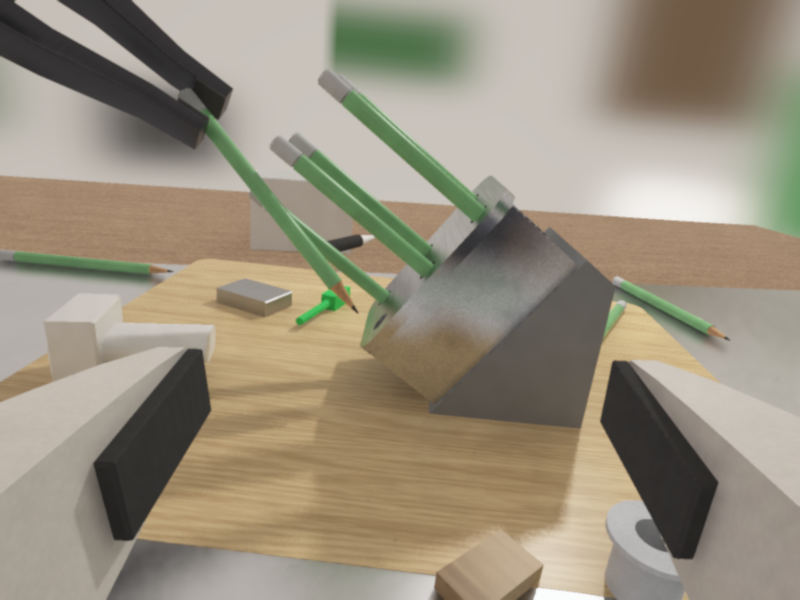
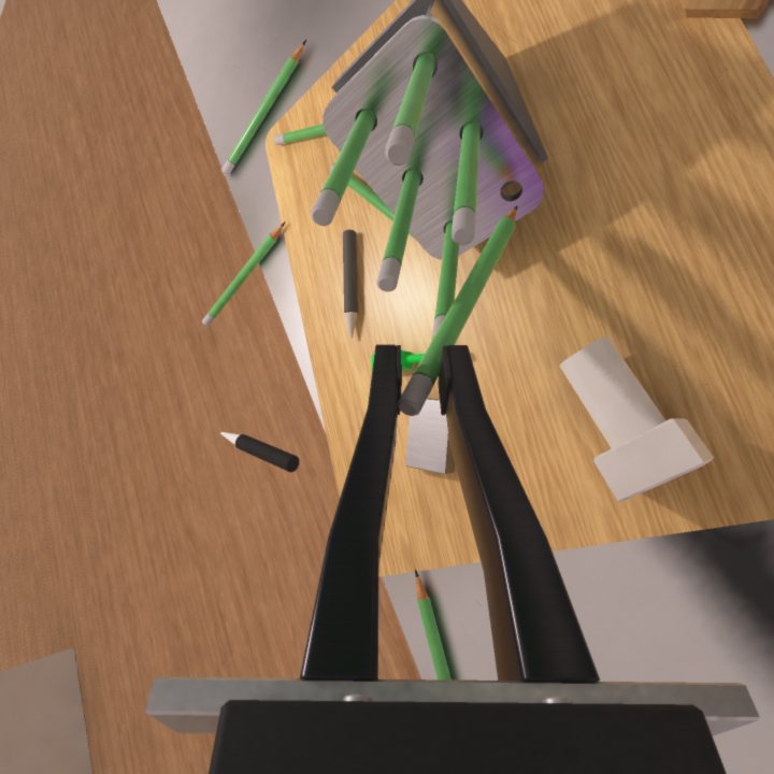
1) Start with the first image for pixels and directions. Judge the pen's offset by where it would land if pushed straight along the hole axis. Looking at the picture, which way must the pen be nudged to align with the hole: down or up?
Up
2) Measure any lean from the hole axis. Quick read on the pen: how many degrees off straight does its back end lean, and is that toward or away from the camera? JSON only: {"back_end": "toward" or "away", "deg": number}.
{"back_end": "away", "deg": 9}
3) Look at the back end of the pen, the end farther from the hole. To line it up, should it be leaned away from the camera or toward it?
Toward it
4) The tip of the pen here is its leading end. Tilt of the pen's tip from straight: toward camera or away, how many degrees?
Toward, 9°
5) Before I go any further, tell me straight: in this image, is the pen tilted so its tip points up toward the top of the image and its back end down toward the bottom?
No
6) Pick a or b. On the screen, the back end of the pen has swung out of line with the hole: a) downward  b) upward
b
